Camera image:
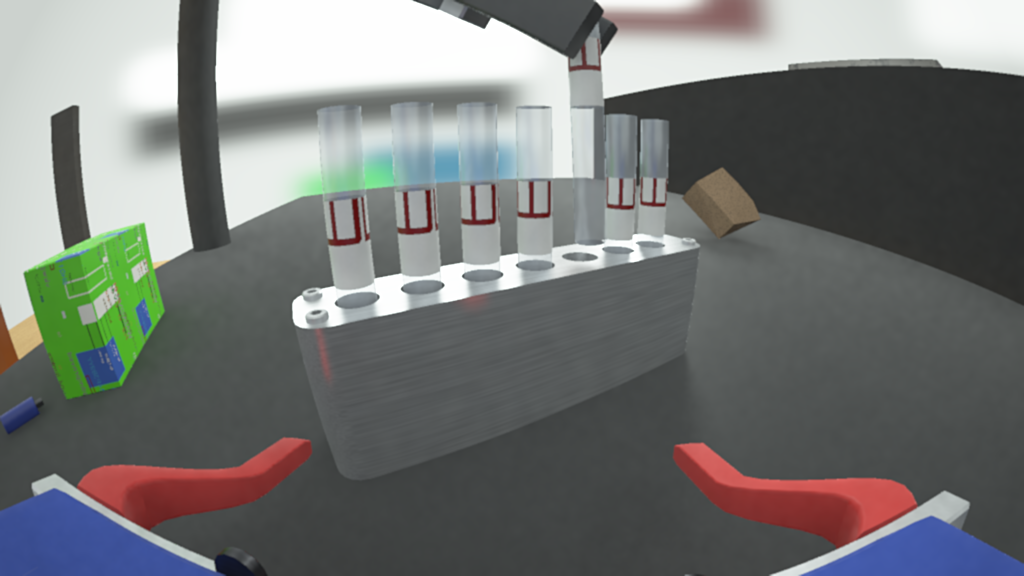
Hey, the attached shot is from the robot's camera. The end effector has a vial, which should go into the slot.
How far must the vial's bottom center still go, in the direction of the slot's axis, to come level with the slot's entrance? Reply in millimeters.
5.2 mm
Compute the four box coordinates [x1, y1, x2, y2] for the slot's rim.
[561, 252, 598, 261]
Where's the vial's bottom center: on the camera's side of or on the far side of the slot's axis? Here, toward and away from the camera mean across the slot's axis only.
Camera's side
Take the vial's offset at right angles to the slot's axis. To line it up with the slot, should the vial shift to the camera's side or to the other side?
the other side
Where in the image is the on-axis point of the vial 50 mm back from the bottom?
(585, 77)
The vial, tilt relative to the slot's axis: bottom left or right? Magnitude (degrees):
Right, 2°
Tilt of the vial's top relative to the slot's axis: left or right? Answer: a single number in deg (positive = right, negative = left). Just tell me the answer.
-2
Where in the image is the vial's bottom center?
(590, 242)
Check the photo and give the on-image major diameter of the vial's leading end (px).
29 px
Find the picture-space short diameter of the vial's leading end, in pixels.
7 px
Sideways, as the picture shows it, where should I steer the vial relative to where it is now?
Further left
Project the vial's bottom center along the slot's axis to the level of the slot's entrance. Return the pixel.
(589, 258)
